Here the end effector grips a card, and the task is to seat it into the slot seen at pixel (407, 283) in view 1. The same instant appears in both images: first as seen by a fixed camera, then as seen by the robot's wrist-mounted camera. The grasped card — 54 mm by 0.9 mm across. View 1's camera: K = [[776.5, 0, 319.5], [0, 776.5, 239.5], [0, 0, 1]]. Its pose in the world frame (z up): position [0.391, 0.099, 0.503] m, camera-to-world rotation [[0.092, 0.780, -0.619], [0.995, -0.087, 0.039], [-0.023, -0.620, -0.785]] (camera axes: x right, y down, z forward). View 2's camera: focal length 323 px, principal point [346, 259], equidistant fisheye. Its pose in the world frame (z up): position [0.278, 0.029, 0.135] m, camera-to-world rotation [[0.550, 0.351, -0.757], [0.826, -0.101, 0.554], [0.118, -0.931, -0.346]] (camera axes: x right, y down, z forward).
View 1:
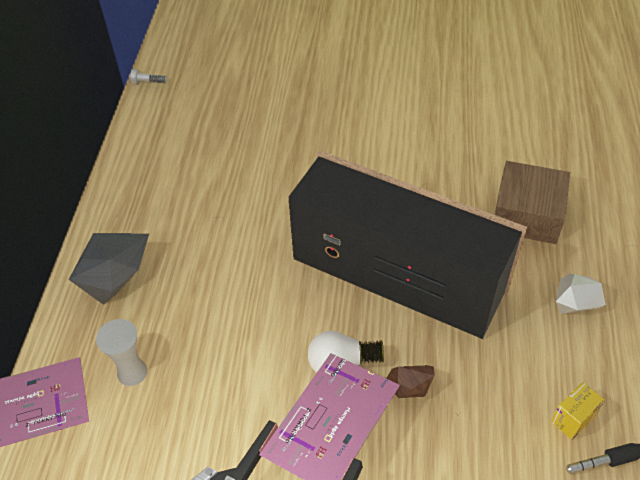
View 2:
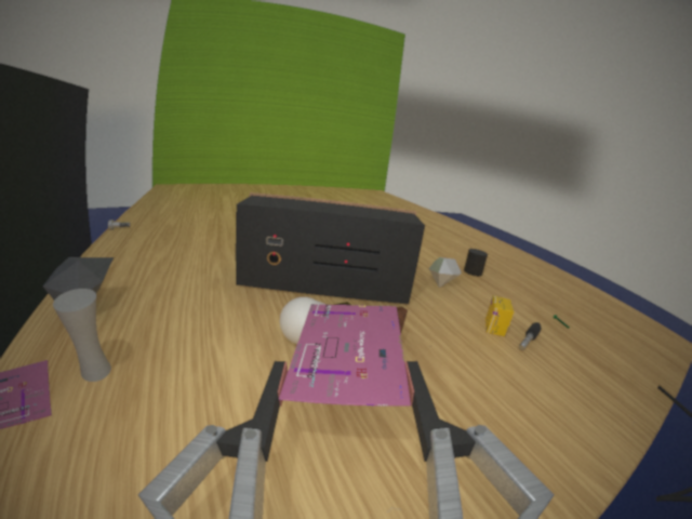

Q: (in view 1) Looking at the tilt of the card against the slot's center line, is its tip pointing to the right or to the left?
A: right
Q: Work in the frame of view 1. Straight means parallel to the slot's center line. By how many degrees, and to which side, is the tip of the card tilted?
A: 4° to the right
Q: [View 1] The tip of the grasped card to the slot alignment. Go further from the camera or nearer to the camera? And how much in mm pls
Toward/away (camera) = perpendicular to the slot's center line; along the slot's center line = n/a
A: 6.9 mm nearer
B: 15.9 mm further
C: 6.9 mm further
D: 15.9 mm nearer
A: C
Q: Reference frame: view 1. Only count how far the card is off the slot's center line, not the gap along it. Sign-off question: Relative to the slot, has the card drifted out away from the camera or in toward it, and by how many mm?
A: In toward the camera, 6.9 mm
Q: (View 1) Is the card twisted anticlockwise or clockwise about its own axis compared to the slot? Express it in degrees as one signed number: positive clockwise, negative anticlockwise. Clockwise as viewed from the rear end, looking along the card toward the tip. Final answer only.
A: -7
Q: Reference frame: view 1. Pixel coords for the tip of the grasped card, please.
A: [364, 368]
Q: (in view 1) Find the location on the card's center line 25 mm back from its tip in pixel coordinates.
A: [345, 397]
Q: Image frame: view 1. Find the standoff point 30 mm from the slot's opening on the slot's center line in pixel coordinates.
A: [390, 313]
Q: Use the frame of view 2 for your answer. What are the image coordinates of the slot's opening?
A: [345, 266]
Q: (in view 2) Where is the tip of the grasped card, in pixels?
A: [353, 305]
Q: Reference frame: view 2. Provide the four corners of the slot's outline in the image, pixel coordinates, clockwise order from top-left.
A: [313, 261], [376, 268], [376, 271], [313, 264]
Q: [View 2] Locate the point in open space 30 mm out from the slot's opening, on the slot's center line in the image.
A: [345, 280]
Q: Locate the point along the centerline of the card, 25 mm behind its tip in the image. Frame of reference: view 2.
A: [351, 326]
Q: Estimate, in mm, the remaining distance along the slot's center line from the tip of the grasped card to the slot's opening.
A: 81.3 mm
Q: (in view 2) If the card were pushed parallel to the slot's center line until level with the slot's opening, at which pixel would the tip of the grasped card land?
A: [351, 260]
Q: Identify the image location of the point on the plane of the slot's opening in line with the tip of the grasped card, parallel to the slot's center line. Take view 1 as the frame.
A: [414, 281]
